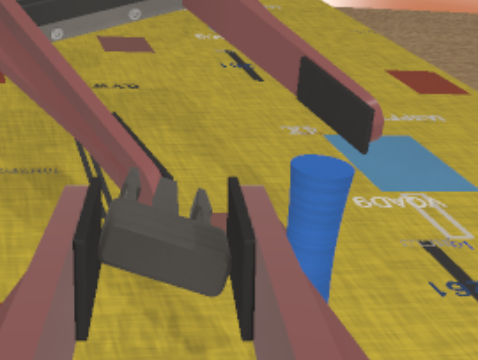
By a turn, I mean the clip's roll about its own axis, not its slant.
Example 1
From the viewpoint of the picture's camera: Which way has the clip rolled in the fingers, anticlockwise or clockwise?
Clockwise

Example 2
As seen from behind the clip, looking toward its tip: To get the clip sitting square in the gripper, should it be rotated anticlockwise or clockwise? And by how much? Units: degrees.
Anticlockwise, 18.3°

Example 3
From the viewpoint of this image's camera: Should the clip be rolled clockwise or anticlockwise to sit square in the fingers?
Anticlockwise

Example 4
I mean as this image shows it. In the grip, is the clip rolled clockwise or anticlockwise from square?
Clockwise

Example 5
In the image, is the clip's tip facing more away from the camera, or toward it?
Away
